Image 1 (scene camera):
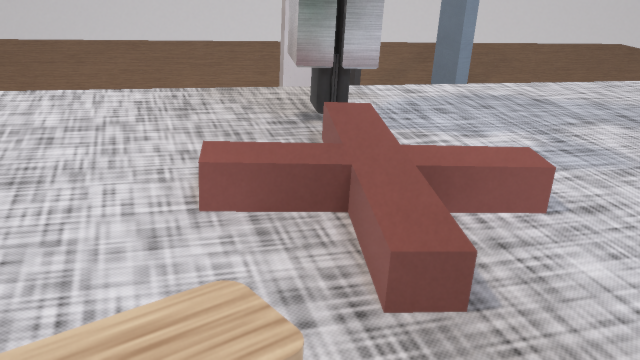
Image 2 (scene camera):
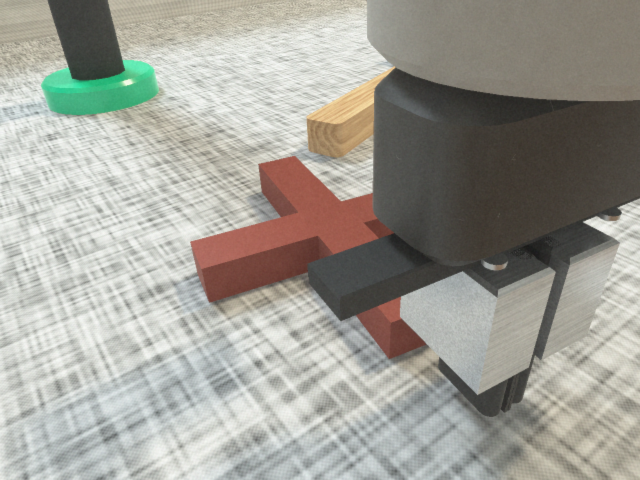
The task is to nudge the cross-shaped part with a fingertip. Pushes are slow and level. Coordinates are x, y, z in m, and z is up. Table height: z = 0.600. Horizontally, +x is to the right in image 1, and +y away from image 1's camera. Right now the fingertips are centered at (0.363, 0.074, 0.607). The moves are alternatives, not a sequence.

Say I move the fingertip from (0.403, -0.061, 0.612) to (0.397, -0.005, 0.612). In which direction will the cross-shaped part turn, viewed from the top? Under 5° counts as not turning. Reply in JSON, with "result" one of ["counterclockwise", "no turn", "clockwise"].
{"result": "counterclockwise"}

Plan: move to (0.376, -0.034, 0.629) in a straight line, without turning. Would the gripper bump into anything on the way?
Yes

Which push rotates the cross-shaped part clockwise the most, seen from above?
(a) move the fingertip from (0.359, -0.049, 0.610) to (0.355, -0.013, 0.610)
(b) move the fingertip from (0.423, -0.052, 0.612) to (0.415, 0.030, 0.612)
(a)

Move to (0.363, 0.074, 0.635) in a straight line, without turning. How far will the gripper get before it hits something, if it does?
All the way

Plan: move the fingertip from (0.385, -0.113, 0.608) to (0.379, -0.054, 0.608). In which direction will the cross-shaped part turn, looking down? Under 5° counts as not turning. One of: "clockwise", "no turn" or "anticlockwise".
no turn

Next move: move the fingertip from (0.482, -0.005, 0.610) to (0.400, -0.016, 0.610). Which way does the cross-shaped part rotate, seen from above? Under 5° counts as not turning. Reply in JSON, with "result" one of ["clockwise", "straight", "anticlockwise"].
{"result": "straight"}
